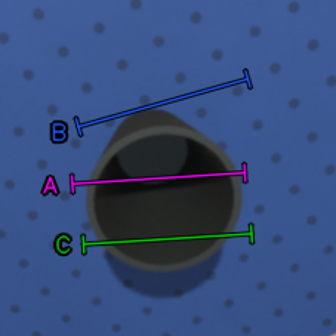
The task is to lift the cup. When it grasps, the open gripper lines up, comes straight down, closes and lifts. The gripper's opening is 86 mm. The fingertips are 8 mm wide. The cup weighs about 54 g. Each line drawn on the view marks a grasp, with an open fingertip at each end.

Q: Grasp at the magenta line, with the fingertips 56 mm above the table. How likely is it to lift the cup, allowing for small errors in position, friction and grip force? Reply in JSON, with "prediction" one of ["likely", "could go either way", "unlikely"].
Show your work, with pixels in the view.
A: Open fingertips: (72, 183) and (244, 172)
Way in: clear.
The fingers overlap it by 30 mm from their tips.
Width at the pads: 67 mm
Once gripped, the pads press on it about 5° from head-on.
Weight: about 54 g
Center of mass: (156, 170), 3 mm horizontally from the middle of where it's gripped
The pads can hold that.
Answer: {"prediction": "likely"}
